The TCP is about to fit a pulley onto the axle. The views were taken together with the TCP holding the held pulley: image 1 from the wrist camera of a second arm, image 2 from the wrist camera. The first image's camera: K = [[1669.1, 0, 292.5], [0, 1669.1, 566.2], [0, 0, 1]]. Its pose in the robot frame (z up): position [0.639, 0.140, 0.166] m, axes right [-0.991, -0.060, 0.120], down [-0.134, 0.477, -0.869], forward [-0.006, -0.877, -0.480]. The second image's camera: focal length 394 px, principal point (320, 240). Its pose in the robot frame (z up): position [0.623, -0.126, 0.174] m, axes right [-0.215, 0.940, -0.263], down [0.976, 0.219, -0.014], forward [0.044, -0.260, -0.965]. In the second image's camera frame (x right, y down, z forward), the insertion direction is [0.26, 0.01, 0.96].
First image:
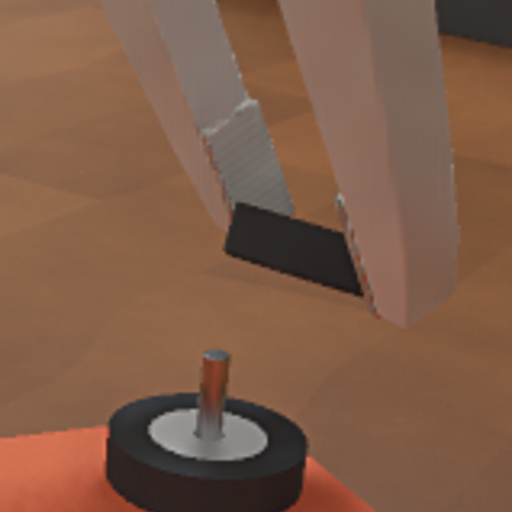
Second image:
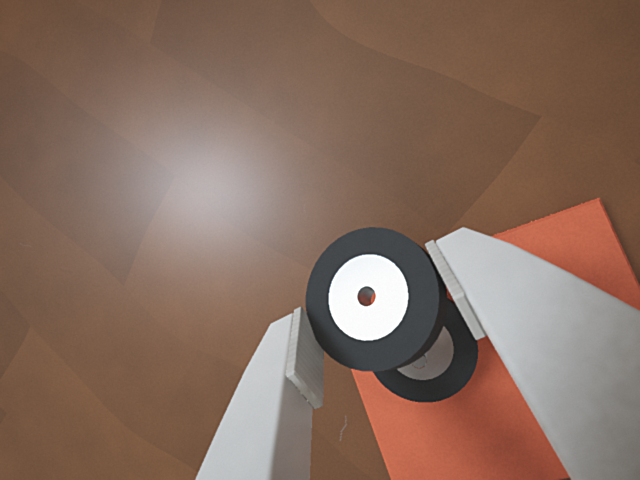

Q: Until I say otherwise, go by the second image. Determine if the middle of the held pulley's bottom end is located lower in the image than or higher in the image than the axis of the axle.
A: higher

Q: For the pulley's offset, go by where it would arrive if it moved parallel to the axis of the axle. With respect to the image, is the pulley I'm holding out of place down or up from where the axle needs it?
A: up

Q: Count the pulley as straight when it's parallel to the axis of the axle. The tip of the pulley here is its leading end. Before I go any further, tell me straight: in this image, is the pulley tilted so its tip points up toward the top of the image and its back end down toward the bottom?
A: No

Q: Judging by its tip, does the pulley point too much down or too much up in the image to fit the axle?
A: down

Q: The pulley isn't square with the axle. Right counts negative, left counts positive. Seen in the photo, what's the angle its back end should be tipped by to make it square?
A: -15°

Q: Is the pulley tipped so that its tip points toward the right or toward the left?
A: Its tip points toward the right.
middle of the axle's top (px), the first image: (217, 353)
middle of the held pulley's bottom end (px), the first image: (318, 282)
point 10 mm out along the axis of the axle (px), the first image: (223, 297)
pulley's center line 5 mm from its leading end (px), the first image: (326, 254)
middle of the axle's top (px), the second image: (418, 360)
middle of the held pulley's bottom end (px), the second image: (380, 300)
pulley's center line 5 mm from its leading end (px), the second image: (372, 298)
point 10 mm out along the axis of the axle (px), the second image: (417, 371)
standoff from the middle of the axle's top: 10.2 mm
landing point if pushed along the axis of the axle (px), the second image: (384, 295)
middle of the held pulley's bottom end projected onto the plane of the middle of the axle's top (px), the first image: (310, 338)
